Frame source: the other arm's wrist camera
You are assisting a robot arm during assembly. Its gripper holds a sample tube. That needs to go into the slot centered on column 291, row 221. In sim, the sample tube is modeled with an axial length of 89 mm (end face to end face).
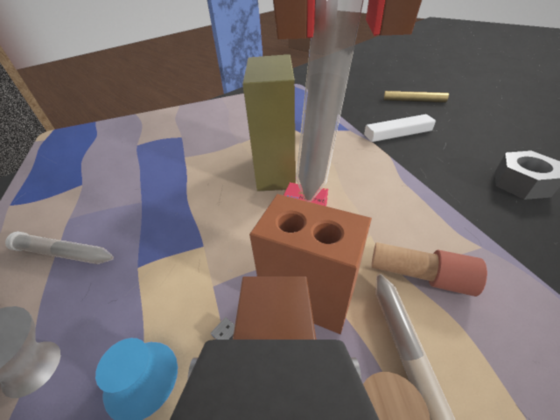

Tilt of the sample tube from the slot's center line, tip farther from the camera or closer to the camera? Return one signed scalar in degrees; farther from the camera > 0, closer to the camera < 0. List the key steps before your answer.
Tip at (308, 199)
50 mm back along its center line: (327, 75)
If it were straight, that would be at (311, 74)
The difference has a component of 0.1 px closer to the camera
At about 1.15 px/mm, that's 0.1 / 1.15 = 0.1 mm
Its top leans asin(0.1 / 50) = 0° that way
So: 0

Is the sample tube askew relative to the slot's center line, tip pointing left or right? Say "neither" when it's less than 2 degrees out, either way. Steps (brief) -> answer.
Tip at (308, 199)
50 mm back along its center line: (327, 75)
If it were straight, that would be at (311, 74)
The difference has a component of 15.8 px right
At about 3.37 px/mm, that's 15.8 / 3.37 = 4.7 mm
Its top leans asin(4.7 / 50) = 5° that way, so its tip points left
So: Left

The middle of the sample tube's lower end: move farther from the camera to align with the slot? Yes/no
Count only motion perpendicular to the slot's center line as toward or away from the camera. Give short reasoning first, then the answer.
Tip at (308, 199), slot at (291, 221)
Gap along the axis ≈ 19.1 mm
Pushed straight in, it lands at (307, 230)
Its miss has a component of 9.0 px closer to the camera
Scale that way ≈ 1.52 px/mm
Offset = 9.0 / 1.52 = 5.9 mm
So: Yes
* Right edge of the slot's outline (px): (304, 221)
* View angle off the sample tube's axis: 49 degrees
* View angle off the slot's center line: 44 degrees
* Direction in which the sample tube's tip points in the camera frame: [-0.03, 0.72, 0.69]
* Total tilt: 5 degrees
